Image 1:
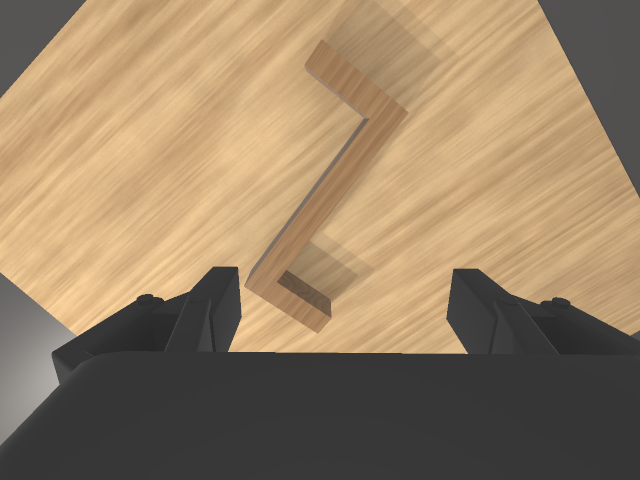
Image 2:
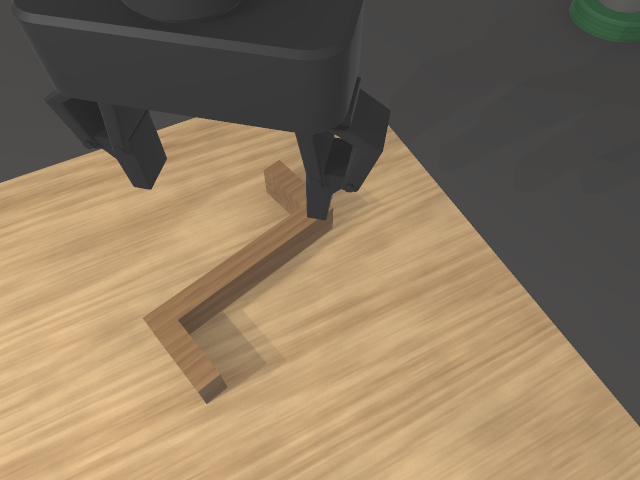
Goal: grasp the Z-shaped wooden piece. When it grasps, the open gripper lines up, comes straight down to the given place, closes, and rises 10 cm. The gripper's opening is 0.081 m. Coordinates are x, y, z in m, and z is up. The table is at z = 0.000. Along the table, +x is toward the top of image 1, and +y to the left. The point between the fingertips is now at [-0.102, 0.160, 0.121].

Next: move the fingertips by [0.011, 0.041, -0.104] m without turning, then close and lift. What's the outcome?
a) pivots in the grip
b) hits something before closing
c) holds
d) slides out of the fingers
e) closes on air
b

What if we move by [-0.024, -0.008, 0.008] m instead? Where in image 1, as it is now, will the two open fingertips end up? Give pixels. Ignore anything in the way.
[261, 357] and [470, 359]

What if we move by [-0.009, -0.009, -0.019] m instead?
[269, 291] and [451, 293]

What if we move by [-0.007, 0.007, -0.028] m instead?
[238, 278] and [411, 279]

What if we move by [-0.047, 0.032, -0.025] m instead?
[193, 353] and [356, 355]

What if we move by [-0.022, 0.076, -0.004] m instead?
[62, 335] and [256, 337]

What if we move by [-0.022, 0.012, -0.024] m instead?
[229, 311] and [401, 312]

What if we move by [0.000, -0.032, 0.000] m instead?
[321, 293] and [531, 294]

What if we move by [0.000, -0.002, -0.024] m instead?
[255, 267] and [435, 269]
